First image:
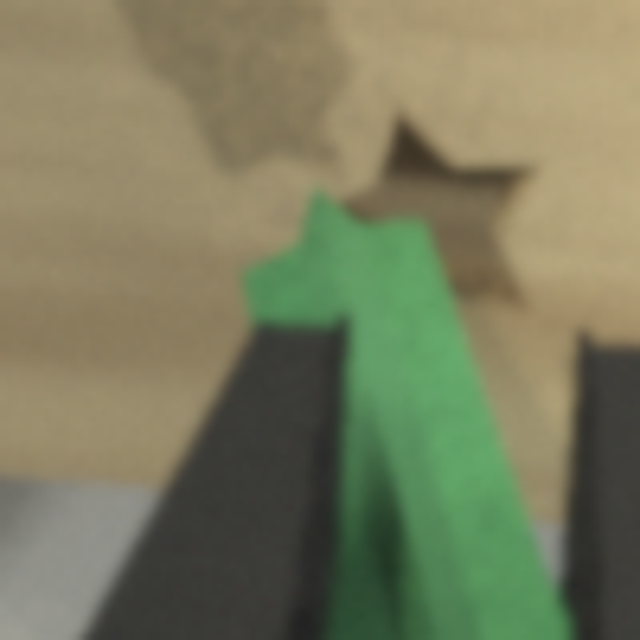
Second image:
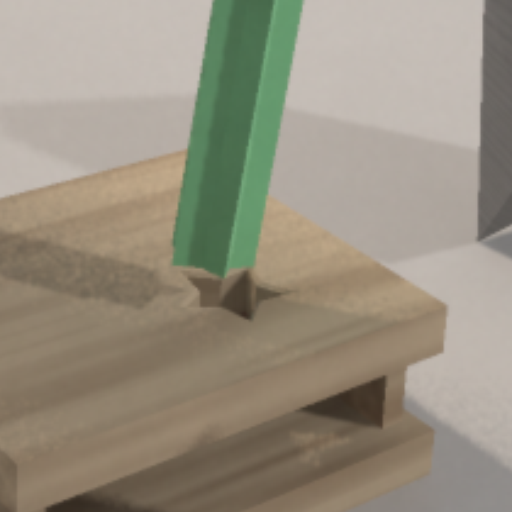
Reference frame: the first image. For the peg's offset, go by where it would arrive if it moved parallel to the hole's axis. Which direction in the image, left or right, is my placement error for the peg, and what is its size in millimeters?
Left, 4 mm
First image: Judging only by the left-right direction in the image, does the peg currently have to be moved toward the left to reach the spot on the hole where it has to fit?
No
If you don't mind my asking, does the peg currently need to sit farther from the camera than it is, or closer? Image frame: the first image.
closer
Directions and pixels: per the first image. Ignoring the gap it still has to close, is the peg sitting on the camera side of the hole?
No
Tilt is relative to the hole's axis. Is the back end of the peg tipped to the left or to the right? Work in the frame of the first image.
right
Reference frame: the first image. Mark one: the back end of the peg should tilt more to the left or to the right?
left
